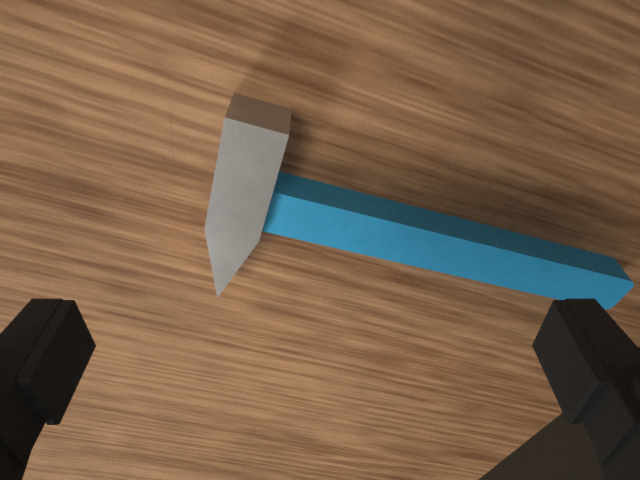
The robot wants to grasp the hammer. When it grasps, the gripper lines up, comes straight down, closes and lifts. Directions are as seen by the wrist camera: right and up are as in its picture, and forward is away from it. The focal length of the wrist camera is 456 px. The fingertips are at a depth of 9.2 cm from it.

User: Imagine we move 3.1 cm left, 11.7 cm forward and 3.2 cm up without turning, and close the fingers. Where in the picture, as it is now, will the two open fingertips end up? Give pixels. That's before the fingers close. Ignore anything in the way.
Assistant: (150, 206) and (351, 206)

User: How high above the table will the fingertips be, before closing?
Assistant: 1.4 cm

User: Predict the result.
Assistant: A finger hits the hammer on the way in.

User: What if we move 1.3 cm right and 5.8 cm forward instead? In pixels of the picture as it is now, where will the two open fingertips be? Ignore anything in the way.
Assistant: (215, 290) and (494, 290)

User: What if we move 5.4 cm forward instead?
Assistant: (173, 292) and (459, 292)

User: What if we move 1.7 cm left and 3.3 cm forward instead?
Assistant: (84, 301) and (420, 301)
